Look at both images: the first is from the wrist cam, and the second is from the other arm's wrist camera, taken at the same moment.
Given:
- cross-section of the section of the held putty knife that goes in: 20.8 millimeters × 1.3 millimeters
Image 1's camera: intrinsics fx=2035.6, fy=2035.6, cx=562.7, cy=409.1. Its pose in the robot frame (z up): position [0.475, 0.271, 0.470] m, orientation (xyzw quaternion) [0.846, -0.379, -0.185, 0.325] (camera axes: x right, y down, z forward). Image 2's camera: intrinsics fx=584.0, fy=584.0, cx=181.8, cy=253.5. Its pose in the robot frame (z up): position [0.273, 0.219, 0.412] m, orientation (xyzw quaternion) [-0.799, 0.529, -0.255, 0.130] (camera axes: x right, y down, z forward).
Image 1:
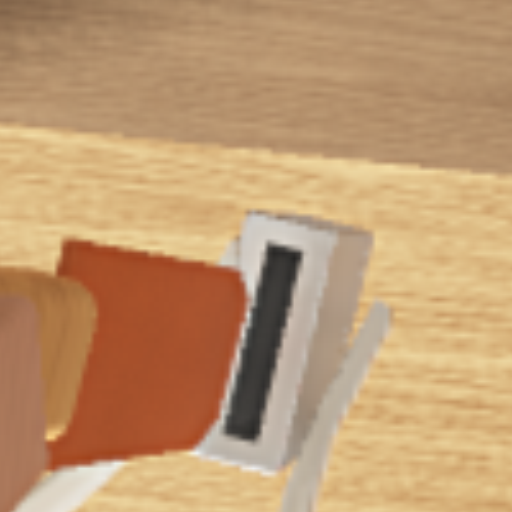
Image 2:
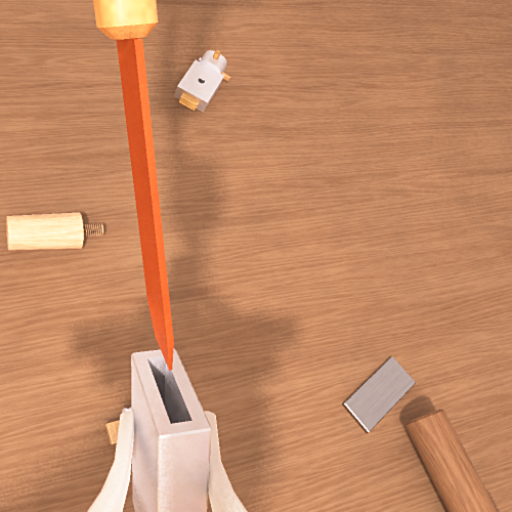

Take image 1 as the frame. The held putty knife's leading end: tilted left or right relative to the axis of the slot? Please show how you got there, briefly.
Leading end at [231, 359]
50 mm back along its center line: [87, 357]
If it were straight, that would be at [137, 390]
The difference has a component of 50.0 px left
At about 10.95 px/mm, that's 50.0 / 10.95 = 4.6 mm
Its rear end leans asin(4.6 / 50) = 5° that way, so its leading end points right
Answer: right

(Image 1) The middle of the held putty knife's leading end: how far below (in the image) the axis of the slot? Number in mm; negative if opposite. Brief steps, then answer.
Leading end at [231, 359], slot at [262, 343]
Gap along the axis ≈ 10.2 mm
Pushed straight in, it lands at [246, 354]
Its miss has a component of 11.0 px down in the image
Scale that way ≈ 8.29 px/mm
Offset = 11.0 / 8.29 = 1.3 mm
Answer: 1.3

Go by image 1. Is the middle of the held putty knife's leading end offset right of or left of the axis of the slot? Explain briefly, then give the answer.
Leading end at [231, 359], slot at [262, 343]
Gap along the axis ≈ 10.2 mm
Pushed straight in, it lands at [246, 354]
Its miss has a component of 16.1 px left
Scale that way ≈ 8.28 px/mm
Offset = 16.1 / 8.28 = 1.9 mm
Answer: left

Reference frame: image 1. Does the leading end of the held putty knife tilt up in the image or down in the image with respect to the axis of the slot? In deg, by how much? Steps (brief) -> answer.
Leading end at [231, 359]
50 mm back along its center line: [87, 357]
If it were straight, that would be at [137, 390]
The difference has a component of 33.7 px up in the image
At about 10.95 px/mm, that's 33.7 / 10.95 = 3.1 mm
Its rear end leans asin(3.1 / 50) = 4° that way, so its leading end points down in the image
Answer: 4° down
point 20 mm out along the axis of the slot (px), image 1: [234, 352]
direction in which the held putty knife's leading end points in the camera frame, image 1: [0.10, -0.02, 0.99]
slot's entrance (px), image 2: [167, 386]
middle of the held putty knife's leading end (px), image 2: [163, 352]
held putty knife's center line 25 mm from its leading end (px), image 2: [150, 241]
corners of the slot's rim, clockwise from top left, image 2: [146, 358], [165, 355], [192, 420], [170, 423]
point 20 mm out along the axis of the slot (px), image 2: [169, 306]
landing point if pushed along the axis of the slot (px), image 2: [162, 392]

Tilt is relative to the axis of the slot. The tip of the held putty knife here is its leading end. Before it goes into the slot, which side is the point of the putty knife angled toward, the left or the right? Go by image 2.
It's angled toward the right.

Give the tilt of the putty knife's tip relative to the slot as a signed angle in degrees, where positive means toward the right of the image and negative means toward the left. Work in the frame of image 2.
+6°
